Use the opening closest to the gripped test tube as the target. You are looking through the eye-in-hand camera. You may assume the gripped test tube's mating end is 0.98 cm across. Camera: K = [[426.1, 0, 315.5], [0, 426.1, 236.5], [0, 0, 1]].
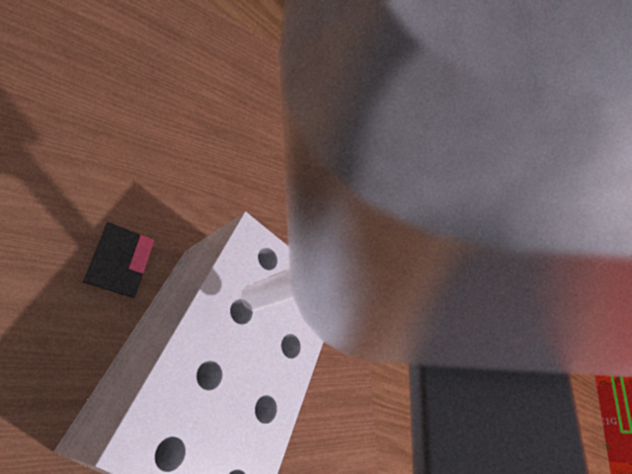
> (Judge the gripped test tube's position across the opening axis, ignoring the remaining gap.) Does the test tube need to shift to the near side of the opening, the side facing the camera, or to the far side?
far
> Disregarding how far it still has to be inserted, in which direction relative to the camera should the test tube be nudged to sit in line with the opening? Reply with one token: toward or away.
away
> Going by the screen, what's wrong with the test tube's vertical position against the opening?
It's high
